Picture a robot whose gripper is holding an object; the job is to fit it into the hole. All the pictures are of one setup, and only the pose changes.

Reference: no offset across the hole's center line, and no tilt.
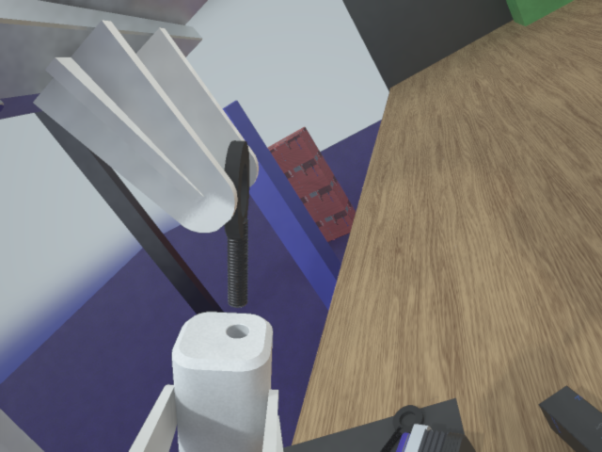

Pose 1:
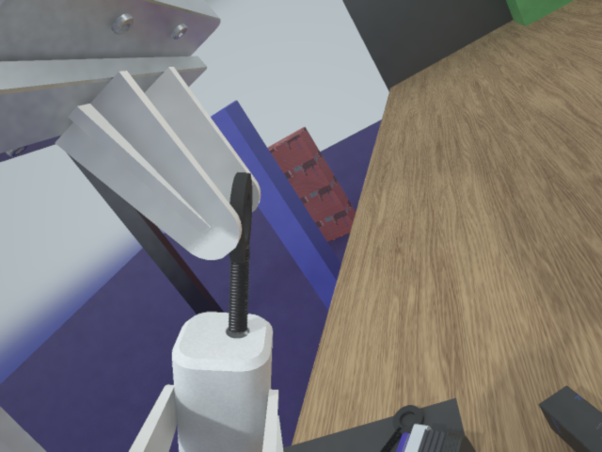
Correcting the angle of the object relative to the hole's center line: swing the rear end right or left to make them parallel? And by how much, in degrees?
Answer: Left, 1.7 degrees

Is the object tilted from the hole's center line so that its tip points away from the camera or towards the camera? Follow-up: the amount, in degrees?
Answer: Towards, 8.7 degrees

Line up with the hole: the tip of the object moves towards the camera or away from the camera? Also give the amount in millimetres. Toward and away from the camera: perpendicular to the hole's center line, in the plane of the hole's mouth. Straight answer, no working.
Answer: Away, 0.1 mm

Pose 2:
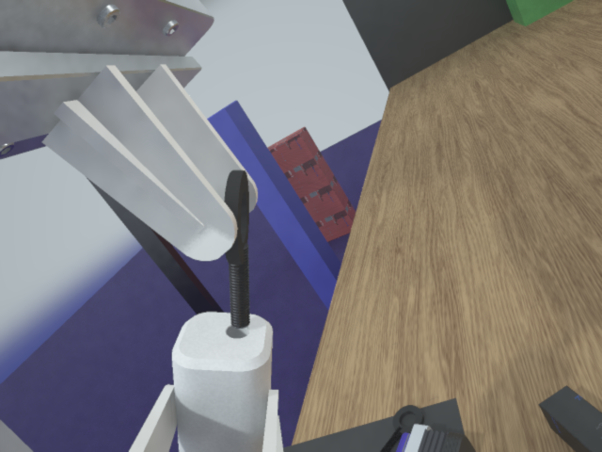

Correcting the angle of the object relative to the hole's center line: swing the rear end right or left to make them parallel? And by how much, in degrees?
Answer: Right, 1.4 degrees

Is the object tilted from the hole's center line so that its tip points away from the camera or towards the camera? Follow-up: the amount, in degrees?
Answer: Towards, 0.2 degrees

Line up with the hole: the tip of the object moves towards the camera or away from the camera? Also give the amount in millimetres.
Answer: Towards, 1.3 mm

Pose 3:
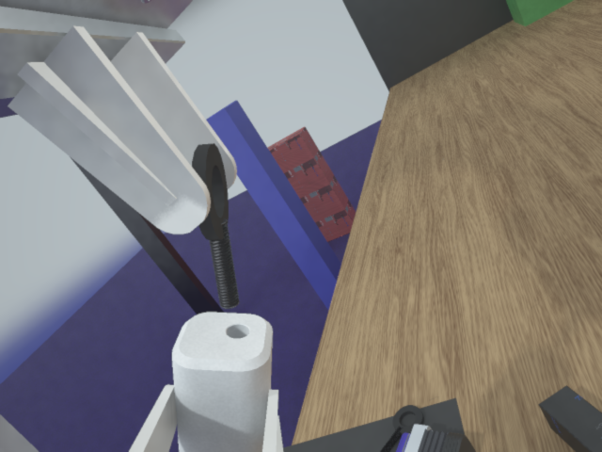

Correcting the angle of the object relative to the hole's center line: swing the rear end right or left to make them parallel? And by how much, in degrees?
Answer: Right, 7.5 degrees

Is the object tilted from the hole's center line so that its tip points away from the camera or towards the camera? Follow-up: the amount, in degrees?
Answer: Towards, 2.0 degrees

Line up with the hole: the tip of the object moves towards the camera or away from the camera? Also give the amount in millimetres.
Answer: Towards, 1.2 mm

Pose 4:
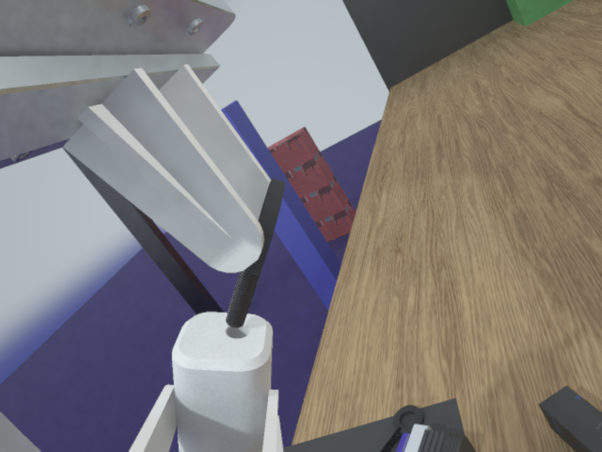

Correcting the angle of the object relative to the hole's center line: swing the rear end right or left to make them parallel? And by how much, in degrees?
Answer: Left, 13.3 degrees

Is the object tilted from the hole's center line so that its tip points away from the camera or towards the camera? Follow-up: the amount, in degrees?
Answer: Away, 9.0 degrees

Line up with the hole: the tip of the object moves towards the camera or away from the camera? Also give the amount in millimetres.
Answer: Towards, 1.1 mm
